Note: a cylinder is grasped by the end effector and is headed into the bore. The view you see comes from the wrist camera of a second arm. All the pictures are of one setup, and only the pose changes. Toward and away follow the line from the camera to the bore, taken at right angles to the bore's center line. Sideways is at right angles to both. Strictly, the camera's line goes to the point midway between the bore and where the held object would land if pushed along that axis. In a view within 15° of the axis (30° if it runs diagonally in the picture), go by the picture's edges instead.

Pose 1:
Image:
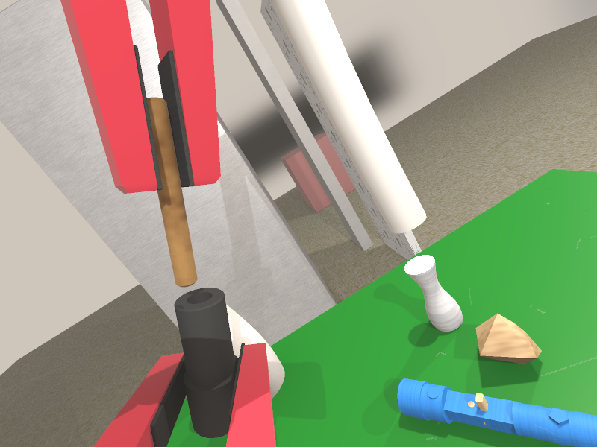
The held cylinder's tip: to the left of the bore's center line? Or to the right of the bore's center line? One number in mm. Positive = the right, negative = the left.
-2.5
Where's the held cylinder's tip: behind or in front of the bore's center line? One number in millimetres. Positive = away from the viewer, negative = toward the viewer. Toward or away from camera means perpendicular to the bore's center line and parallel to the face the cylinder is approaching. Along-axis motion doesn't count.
-1.5
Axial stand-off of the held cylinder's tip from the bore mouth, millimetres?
5.6 mm

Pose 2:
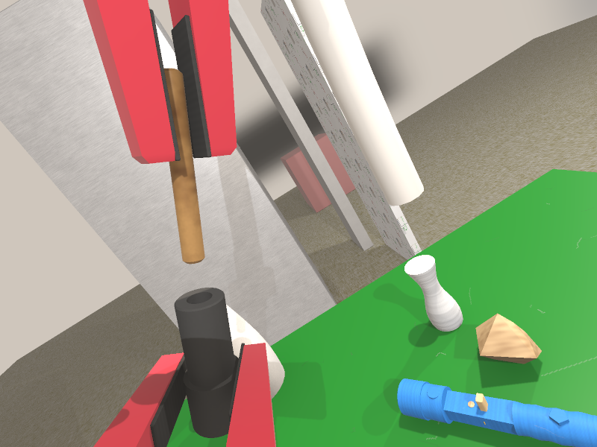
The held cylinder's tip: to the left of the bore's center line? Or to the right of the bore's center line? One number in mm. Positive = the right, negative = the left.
0.3
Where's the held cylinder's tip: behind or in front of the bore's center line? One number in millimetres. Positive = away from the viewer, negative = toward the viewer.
-3.1
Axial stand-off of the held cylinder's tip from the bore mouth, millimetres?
11.8 mm

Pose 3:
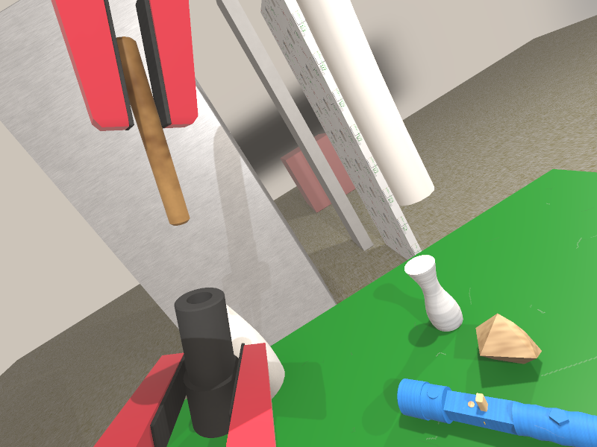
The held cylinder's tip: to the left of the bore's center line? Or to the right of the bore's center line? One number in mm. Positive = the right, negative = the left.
-1.4
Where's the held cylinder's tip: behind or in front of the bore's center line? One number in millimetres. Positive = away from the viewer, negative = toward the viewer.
6.9
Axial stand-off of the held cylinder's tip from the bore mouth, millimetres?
20.5 mm

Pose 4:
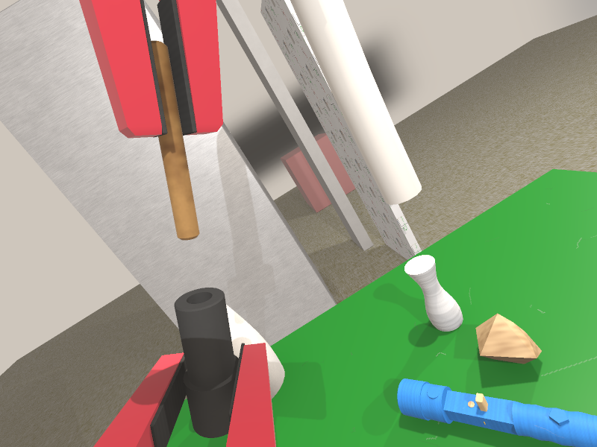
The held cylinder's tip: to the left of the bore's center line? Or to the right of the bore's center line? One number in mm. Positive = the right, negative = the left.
0.1
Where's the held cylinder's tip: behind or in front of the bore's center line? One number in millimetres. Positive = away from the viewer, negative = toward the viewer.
-0.6
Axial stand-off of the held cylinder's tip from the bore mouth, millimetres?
17.7 mm

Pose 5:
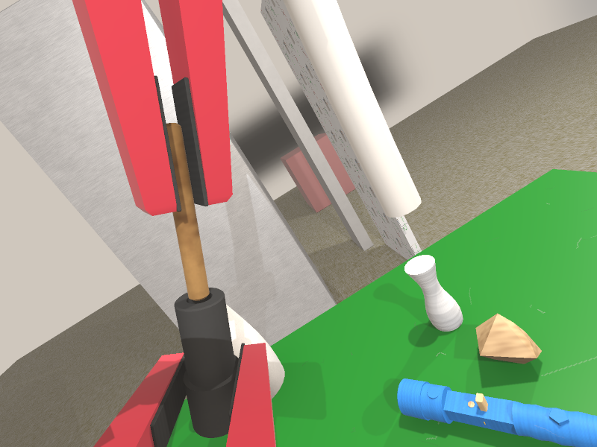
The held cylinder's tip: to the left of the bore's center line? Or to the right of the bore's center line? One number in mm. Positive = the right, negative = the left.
0.0
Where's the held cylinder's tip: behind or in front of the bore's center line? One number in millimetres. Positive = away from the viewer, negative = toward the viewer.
0.0
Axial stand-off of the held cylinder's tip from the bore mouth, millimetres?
0.2 mm

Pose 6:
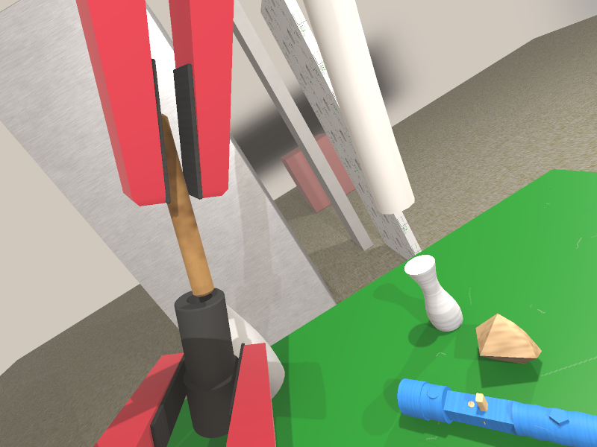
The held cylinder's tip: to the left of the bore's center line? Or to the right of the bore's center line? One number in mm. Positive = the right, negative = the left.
1.4
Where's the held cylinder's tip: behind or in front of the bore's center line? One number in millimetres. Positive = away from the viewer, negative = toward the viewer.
-3.9
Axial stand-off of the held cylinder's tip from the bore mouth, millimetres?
2.7 mm

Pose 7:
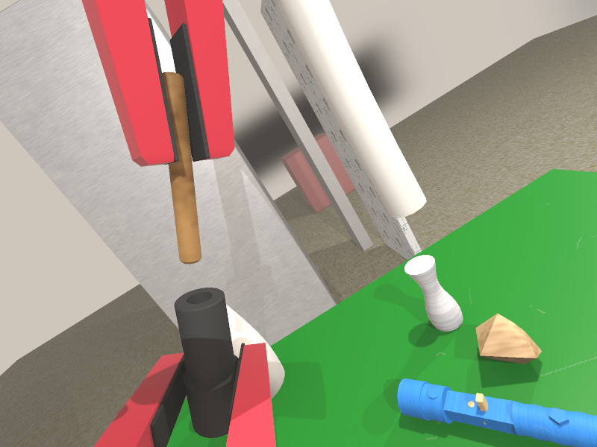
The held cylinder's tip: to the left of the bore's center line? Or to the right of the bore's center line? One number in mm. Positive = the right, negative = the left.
-0.5
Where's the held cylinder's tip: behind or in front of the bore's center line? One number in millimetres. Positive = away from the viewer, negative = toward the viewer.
-1.4
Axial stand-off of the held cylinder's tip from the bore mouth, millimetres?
11.4 mm

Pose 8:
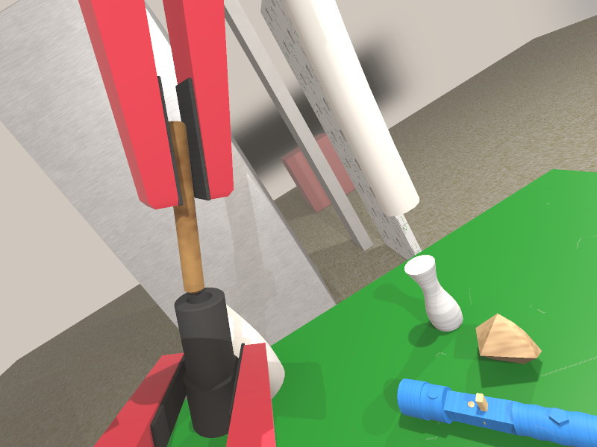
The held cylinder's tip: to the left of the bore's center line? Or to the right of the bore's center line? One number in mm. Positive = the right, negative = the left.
-0.9
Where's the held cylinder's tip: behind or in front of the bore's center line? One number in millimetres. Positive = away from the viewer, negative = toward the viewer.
3.5
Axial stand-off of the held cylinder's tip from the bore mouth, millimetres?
1.0 mm
